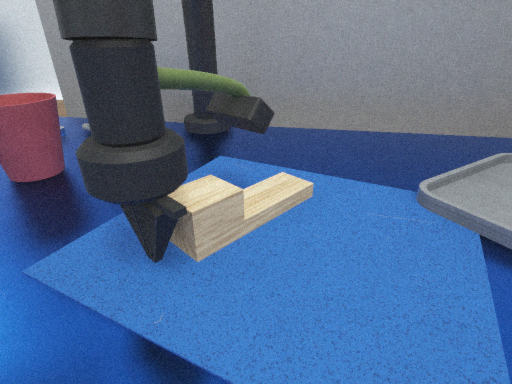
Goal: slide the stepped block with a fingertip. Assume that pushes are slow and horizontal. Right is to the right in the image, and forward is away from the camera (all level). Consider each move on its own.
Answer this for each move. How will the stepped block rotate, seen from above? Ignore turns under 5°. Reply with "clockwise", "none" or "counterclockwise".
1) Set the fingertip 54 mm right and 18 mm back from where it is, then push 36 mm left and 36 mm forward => clockwise
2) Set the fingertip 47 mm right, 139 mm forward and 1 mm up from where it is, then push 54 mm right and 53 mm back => clockwise
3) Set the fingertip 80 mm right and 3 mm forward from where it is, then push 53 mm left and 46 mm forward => clockwise
